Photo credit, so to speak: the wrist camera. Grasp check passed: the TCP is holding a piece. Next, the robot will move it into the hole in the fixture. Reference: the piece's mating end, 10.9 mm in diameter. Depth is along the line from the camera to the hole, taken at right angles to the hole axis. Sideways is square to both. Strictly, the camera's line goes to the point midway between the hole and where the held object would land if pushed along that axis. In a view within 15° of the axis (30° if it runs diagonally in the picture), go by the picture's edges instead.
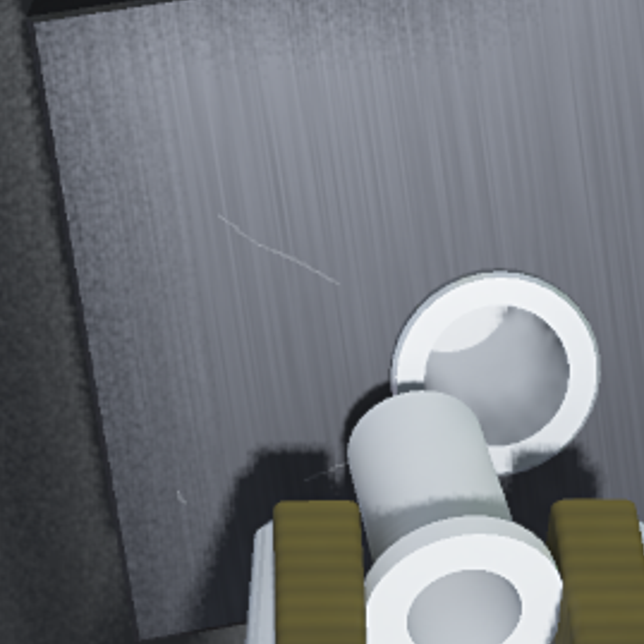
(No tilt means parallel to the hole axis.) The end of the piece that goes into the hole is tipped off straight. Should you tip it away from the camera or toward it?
away

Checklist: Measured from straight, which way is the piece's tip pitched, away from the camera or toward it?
The tip is pitched 18° toward the camera.

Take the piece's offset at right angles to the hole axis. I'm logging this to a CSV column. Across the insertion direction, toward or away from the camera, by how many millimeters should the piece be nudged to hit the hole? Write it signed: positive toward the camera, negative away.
1.6

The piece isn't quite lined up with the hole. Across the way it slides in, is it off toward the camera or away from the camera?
away

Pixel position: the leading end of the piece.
(415, 446)

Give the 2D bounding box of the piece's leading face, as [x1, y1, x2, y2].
[347, 391, 481, 501]

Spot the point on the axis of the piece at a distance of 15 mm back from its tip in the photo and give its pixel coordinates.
(451, 571)

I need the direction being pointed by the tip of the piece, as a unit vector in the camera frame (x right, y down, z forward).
[-0.17, -0.46, 0.87]

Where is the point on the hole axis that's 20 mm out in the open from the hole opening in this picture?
(545, 460)

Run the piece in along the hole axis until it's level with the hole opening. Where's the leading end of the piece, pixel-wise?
(411, 439)

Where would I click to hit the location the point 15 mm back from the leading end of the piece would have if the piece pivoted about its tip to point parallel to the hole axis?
(442, 515)

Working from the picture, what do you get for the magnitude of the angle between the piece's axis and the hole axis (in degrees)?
18°

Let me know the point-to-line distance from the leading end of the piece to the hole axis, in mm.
8.5 mm
